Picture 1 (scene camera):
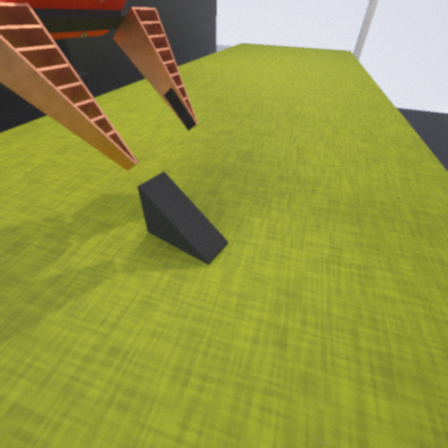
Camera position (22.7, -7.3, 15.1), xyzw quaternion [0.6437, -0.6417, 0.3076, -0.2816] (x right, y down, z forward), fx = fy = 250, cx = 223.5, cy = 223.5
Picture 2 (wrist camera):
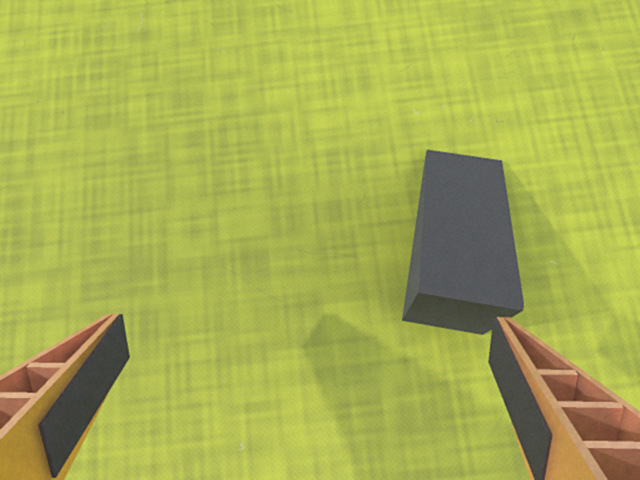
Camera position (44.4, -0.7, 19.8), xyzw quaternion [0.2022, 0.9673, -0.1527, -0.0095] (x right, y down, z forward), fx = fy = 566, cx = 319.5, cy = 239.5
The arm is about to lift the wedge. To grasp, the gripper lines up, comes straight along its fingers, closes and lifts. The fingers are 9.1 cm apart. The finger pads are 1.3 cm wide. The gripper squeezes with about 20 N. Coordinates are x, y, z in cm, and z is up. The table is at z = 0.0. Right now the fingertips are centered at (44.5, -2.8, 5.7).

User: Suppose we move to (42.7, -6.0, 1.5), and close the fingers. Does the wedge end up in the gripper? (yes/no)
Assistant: no

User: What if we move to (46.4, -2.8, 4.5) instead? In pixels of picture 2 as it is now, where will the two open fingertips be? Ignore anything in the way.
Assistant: (76, 370) and (415, 374)

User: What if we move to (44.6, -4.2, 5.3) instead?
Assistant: (113, 292) and (458, 295)
